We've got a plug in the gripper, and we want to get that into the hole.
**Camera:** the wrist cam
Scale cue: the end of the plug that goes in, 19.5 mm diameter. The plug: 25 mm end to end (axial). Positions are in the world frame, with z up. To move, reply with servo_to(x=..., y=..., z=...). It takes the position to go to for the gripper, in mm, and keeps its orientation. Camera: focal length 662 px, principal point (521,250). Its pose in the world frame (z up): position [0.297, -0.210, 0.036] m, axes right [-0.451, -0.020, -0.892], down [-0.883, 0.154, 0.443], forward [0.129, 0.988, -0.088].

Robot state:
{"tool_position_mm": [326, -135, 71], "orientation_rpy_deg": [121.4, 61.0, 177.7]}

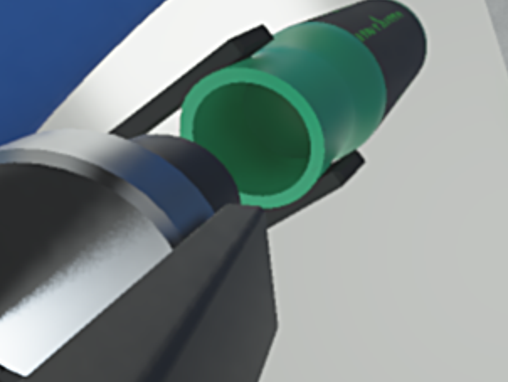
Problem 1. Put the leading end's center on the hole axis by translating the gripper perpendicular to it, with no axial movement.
servo_to(x=326, y=-135, z=71)
